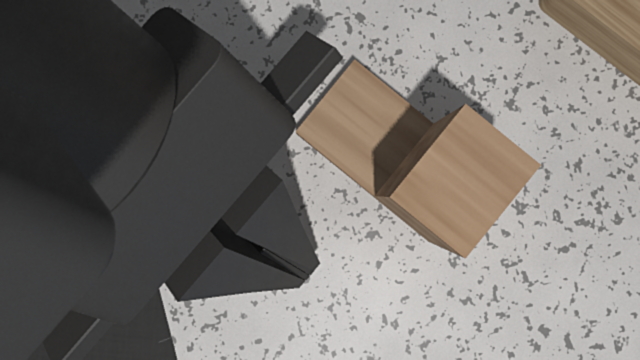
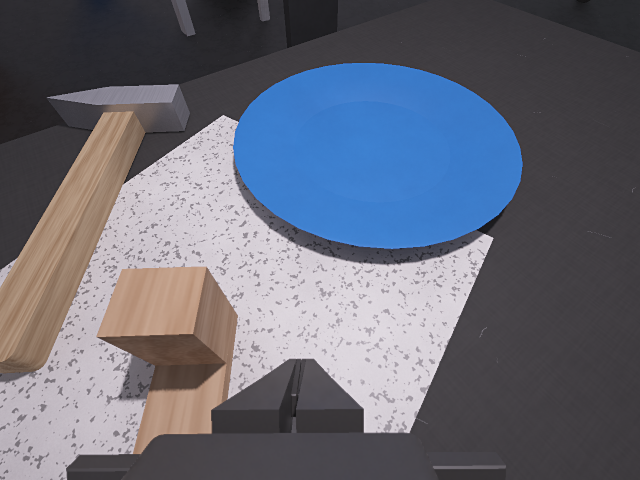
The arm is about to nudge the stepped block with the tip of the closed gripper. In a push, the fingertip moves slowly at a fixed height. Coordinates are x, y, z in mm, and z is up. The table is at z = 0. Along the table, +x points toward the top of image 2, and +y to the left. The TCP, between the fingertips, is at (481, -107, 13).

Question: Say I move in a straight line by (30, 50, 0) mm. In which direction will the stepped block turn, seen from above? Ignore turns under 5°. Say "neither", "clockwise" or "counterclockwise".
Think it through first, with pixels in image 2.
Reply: The push goes from (301, 367) to (216, 312).
In image 2, it goes mostly left.
The center of mass is at (183, 340). Projected to the push's height, it's at (192, 347).
The push's line passes above the center of mass.
Pushing left, above the center of mass, turns it counterclockwise.
Answer: counterclockwise
